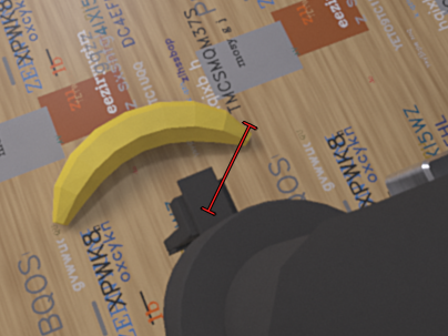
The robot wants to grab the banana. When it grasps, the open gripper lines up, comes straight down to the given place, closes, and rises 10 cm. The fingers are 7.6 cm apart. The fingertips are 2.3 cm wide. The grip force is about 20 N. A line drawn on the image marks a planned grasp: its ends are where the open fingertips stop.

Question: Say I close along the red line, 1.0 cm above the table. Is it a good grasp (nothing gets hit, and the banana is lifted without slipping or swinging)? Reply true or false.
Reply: false
